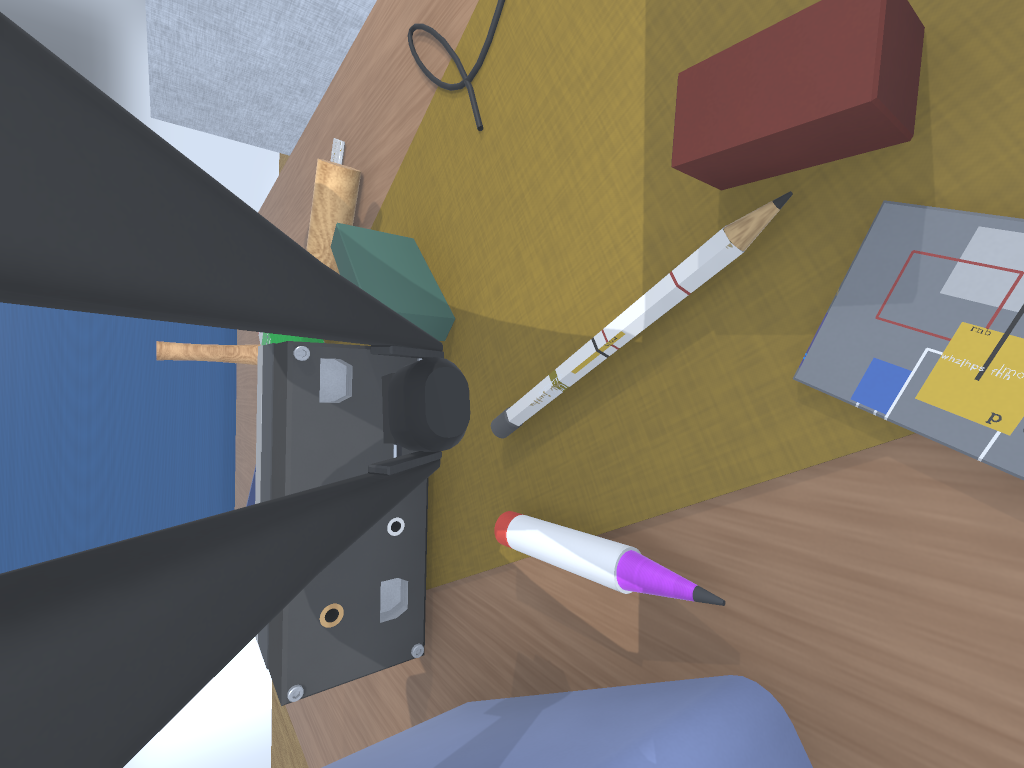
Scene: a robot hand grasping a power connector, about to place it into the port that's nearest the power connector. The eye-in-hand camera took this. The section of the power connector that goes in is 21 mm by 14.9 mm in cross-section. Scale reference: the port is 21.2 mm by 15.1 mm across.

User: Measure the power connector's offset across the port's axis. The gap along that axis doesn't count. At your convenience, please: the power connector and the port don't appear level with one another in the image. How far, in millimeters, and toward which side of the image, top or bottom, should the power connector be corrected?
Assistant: Toward the top, 7.9 mm

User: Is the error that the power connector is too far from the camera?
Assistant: No

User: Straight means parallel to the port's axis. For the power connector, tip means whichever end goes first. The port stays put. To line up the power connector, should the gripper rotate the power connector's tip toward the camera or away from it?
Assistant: Rotate the tip 2° toward the camera.

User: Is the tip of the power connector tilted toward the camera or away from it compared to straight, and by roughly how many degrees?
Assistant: Away from the camera, 2°

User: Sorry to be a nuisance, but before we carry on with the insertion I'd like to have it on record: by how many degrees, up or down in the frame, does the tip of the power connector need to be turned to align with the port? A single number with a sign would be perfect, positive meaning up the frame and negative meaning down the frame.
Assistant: +8°

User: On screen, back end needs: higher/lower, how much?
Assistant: Lower, 8°
